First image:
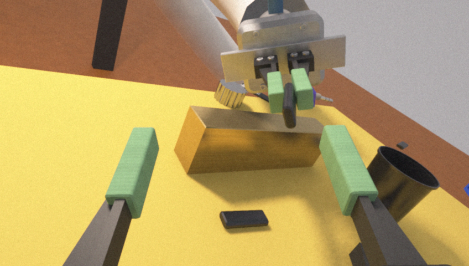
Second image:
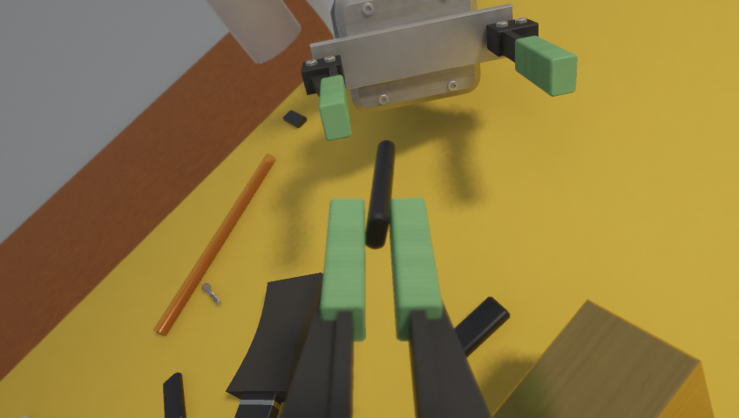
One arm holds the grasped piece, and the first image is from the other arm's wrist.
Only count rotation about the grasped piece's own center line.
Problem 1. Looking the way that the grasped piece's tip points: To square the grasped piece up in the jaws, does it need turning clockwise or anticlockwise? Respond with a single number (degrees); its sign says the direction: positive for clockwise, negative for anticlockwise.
-7.3
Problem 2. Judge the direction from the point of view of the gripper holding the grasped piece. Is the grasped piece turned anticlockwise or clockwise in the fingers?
Clockwise
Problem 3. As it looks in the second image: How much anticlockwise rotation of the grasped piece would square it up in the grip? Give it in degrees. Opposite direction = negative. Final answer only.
7.3
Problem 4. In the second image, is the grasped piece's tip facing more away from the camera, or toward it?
Away
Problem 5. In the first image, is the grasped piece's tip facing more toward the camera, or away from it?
Toward
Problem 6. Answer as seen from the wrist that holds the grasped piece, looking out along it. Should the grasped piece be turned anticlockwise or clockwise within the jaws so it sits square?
Anticlockwise
